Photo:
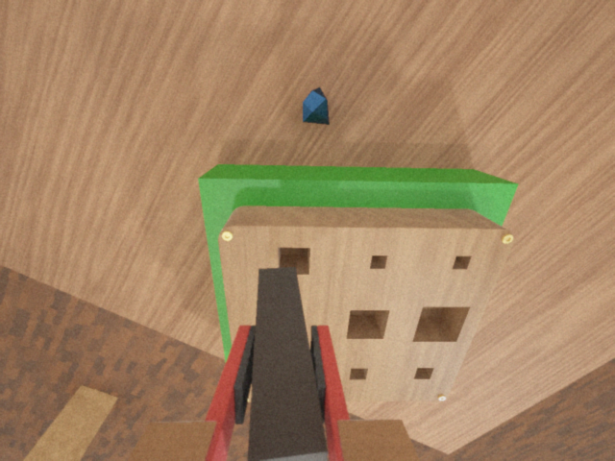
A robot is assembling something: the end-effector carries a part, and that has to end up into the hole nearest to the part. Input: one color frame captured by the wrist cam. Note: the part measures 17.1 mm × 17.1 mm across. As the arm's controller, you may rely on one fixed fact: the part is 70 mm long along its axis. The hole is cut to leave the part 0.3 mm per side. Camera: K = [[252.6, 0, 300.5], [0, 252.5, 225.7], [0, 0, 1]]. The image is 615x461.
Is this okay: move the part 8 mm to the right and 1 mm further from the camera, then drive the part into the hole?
No. Tilt the part's rear end 5° to the left, pivoting on its leading end. Then make that move, and push it straight in.

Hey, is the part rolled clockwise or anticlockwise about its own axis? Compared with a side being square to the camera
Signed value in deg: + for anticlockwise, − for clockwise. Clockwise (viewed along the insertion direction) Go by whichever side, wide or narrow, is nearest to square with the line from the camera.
-2
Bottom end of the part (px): (277, 282)
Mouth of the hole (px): (294, 261)
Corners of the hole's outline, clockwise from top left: (277, 247), (310, 247), (309, 274), (278, 274)
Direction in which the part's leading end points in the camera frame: [-0.12, -0.42, 0.90]
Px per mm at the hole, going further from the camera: 1.5
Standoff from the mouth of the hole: 21 mm
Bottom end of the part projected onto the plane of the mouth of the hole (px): (280, 259)
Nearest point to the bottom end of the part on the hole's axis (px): (293, 285)
